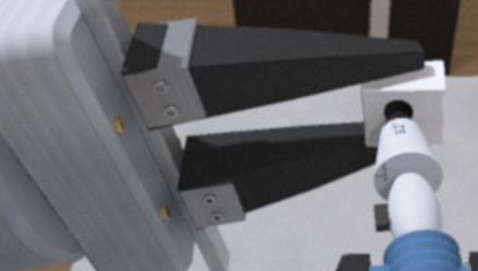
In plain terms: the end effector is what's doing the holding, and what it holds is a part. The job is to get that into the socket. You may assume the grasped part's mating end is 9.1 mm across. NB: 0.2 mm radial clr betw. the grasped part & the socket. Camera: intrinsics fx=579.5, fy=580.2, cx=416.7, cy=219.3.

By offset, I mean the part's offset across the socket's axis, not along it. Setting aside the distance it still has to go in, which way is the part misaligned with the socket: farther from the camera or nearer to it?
Farther

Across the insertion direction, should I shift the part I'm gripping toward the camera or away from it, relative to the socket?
I should shift it toward the camera.

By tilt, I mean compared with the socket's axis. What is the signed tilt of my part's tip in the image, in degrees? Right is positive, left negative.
-7°

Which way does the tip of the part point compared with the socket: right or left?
Left
